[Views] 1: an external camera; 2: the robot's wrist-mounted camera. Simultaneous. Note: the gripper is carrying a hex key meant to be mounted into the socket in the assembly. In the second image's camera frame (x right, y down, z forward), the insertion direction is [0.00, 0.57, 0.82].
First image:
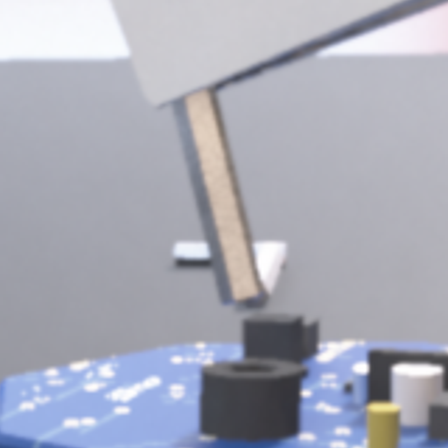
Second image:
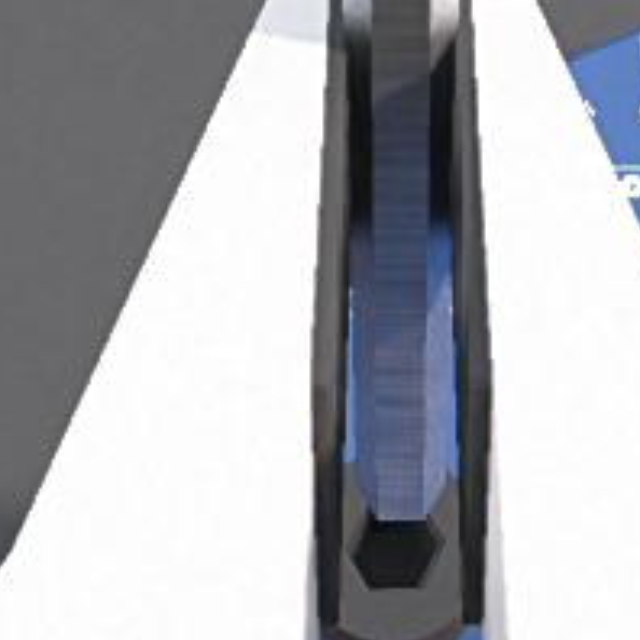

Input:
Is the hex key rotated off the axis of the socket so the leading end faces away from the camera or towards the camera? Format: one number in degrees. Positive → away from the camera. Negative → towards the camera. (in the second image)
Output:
-15.4
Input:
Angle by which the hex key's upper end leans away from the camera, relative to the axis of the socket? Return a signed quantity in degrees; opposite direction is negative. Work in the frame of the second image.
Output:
+15.4
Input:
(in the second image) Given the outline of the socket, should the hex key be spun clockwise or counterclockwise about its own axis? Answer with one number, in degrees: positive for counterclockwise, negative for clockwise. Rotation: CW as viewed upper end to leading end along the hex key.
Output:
+2.4
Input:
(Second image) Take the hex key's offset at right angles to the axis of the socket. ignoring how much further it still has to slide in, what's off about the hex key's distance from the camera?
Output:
it's too far
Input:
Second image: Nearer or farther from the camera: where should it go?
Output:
nearer
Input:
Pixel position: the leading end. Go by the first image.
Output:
(243, 300)
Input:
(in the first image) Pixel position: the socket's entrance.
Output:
(250, 367)
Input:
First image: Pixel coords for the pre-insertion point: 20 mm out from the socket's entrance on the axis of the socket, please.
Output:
(253, 179)
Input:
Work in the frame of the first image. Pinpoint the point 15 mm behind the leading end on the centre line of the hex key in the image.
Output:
(209, 162)
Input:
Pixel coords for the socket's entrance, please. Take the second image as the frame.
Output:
(391, 544)
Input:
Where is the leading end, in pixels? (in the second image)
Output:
(400, 488)
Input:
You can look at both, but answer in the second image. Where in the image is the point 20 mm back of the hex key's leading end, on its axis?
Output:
(400, 259)
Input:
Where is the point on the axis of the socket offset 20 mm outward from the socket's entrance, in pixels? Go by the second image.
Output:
(390, 433)
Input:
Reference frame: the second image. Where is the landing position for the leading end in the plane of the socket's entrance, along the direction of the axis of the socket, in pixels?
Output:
(400, 525)
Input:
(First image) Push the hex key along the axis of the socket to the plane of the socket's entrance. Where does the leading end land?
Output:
(242, 366)
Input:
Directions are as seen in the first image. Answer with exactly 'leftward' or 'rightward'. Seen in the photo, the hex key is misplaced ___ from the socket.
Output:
leftward
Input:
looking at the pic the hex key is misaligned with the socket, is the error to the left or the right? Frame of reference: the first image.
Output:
to the left
